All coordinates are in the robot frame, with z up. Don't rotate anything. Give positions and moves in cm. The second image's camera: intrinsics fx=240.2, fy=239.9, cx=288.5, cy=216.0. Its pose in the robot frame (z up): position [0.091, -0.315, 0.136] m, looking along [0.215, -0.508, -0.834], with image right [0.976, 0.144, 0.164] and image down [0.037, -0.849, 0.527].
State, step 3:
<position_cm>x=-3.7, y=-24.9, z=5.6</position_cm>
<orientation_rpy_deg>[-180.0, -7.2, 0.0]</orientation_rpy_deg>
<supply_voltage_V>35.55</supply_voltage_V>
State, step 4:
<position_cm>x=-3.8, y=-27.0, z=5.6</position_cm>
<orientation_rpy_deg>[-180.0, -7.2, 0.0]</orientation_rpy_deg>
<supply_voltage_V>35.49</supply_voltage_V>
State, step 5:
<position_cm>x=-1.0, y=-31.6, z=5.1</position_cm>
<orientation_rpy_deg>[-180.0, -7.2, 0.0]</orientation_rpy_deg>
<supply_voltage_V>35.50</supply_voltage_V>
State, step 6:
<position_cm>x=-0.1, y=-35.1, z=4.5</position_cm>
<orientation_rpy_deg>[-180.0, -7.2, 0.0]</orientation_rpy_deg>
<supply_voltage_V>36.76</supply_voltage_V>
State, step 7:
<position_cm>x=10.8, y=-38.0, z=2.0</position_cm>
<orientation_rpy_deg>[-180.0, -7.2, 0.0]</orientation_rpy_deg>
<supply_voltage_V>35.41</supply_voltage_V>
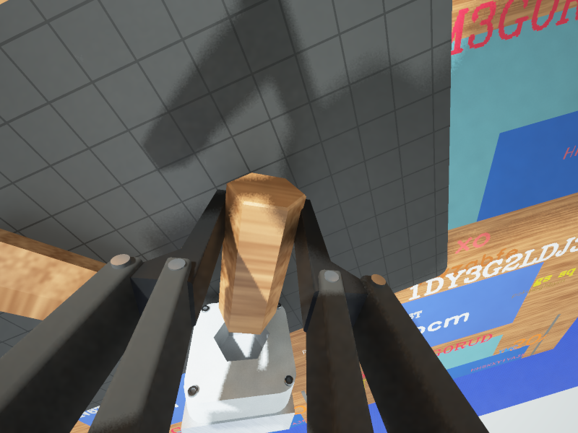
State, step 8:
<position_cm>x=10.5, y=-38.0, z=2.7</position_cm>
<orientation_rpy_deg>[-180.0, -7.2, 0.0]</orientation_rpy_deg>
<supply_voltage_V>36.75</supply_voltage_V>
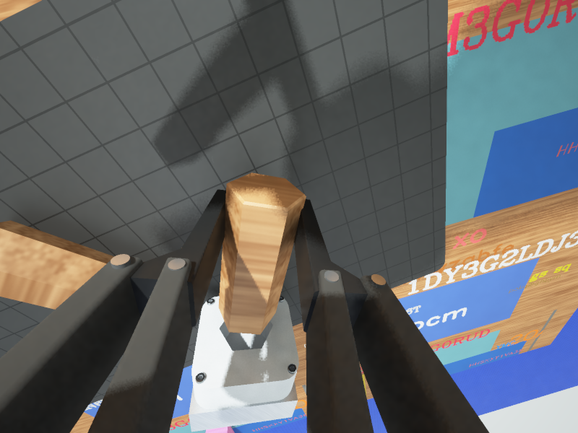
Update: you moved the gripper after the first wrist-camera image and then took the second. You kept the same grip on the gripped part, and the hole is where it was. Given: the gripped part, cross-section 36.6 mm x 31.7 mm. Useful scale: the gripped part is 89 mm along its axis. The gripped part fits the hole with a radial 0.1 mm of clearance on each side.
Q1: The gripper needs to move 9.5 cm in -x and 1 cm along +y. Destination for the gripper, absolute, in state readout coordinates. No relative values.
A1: x=1.0, y=-37.0, z=2.7
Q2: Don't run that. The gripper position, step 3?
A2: x=-3.7, y=-24.9, z=5.6
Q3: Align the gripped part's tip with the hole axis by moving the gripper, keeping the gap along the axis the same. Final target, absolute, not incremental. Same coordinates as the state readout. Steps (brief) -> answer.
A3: Now at x=10.5, y=-38.0, z=2.7
Move by x=0.1, y=0.0, z=-0.2
x: 10.5 + 0.1 = 10.6
y: -38.0 + 0.0 = -38.0
z: 2.7 - 0.2 = 2.5
=> x=10.6, y=-38.0, z=2.5
